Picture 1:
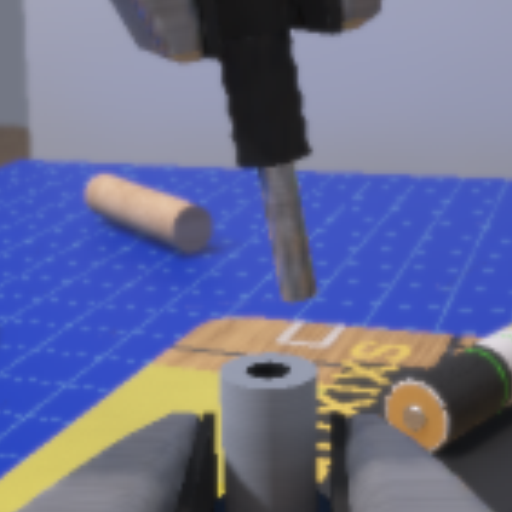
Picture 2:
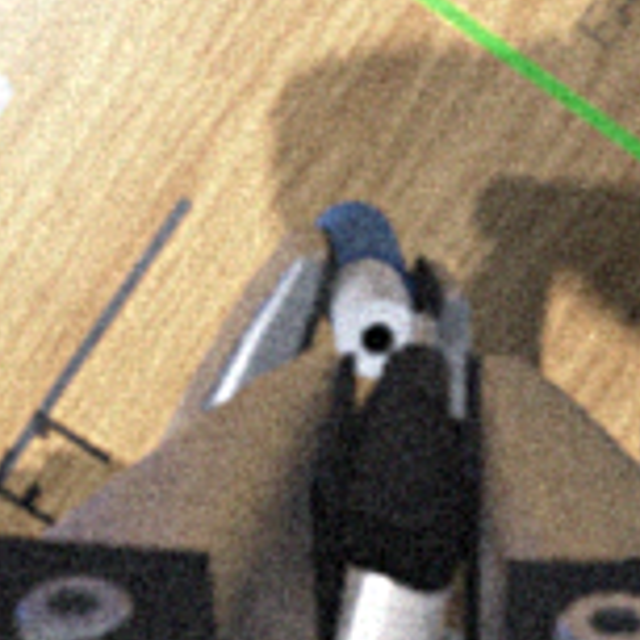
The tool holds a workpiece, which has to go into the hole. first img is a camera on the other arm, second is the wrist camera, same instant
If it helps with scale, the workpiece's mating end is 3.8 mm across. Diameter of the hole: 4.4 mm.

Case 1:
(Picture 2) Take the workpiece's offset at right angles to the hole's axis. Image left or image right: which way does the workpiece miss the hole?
Image right

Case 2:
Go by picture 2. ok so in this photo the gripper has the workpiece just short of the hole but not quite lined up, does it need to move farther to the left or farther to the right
farther to the left

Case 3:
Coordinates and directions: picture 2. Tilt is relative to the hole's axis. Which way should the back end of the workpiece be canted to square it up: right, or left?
It should be canted right.

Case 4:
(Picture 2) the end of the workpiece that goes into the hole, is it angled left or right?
right

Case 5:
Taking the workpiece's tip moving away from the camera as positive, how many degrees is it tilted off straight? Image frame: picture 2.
4°

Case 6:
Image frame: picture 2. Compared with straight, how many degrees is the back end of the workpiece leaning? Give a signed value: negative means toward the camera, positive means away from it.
-4°

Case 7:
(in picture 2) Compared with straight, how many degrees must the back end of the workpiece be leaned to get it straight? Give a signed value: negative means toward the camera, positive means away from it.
+4°

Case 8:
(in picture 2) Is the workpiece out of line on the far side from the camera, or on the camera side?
On the camera side, 2.3 mm.

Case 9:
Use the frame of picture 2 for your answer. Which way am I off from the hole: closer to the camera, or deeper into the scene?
Closer to the camera.
